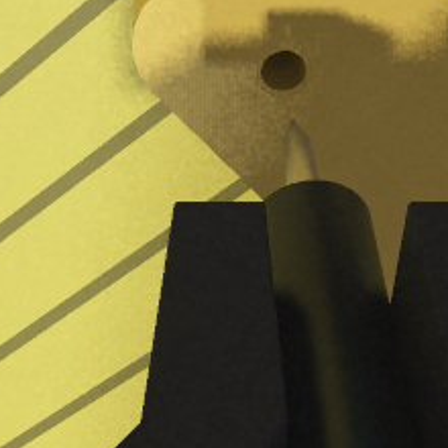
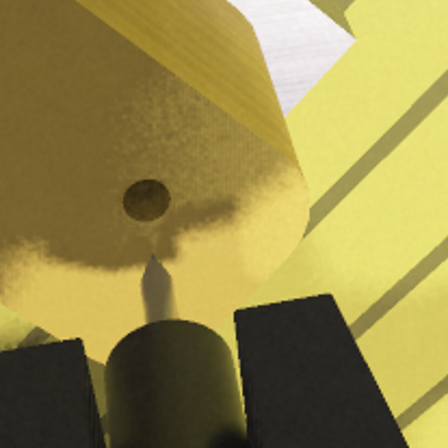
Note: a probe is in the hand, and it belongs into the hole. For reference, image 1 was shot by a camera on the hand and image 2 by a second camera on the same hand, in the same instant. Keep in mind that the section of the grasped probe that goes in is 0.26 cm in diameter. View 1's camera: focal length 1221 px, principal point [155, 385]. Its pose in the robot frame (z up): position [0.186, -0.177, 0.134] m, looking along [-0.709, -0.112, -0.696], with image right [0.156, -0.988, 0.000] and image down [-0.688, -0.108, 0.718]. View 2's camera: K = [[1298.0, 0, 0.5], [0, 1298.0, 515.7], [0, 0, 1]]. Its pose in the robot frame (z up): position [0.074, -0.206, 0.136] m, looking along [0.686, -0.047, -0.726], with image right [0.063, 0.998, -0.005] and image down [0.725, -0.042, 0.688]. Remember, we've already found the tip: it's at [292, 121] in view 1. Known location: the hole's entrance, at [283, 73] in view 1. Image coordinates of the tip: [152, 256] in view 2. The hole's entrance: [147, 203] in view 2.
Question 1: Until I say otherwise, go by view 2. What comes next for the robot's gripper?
It's lined up and straight, so guide it straight in.
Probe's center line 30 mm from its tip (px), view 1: [331, 369]
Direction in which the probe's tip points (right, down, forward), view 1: [-0.01, -0.71, 0.71]
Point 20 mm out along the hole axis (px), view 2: [168, 343]
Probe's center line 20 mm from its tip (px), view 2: [175, 417]
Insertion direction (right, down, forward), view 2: [0.00, -0.69, 0.73]
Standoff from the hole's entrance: 7.8 mm
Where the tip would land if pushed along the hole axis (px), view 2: [145, 206]
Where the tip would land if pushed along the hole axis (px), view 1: [285, 71]
